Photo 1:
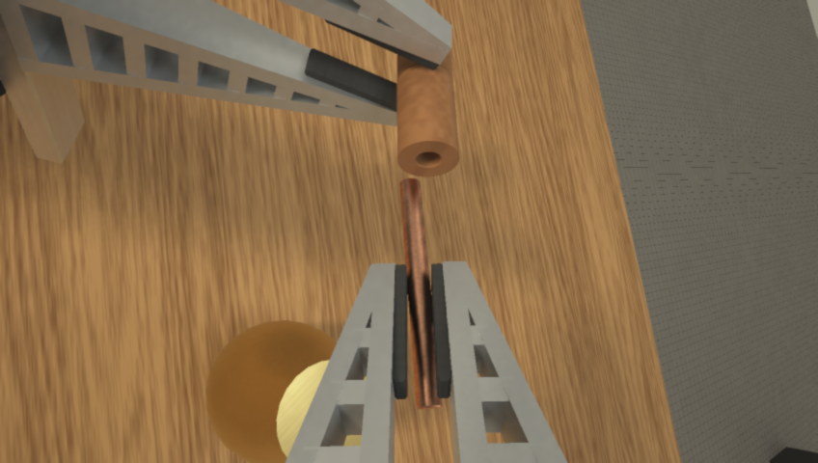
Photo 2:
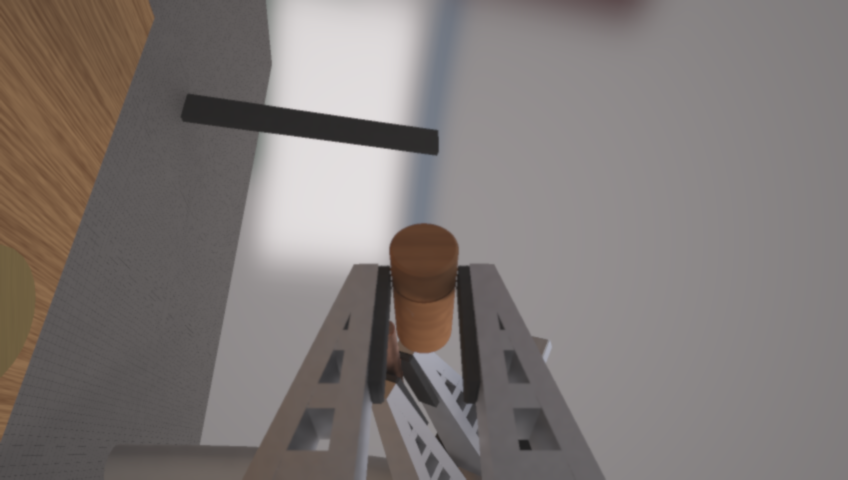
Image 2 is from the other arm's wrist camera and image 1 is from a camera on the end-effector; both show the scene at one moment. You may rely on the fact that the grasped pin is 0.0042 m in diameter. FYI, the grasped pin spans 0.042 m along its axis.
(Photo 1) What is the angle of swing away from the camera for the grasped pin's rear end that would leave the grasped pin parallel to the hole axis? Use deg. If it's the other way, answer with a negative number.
-0.2
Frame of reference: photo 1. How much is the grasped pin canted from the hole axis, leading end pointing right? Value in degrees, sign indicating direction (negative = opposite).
-3.2
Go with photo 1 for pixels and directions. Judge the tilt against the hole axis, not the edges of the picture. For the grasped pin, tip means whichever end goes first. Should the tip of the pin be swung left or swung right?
It should be swung right.
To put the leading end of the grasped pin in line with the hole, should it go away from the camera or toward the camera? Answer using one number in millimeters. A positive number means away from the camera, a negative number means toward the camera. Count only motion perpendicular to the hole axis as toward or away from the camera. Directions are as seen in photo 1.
-7
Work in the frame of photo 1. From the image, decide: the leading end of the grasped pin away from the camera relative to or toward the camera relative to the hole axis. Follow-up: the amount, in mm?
7 mm away
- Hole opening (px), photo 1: [428, 160]
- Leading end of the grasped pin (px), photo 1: [409, 182]
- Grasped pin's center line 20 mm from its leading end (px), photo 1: [417, 276]
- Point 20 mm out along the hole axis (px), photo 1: [432, 259]
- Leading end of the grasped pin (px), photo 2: [385, 327]
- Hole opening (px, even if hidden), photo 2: [424, 328]
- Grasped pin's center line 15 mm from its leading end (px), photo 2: [390, 357]
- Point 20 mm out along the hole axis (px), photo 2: [424, 370]
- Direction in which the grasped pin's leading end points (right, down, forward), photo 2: [-0.02, -0.62, -0.79]
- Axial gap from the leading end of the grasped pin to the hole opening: 0 mm
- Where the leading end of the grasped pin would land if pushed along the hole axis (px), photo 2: [384, 327]
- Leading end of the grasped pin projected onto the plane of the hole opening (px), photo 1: [409, 181]
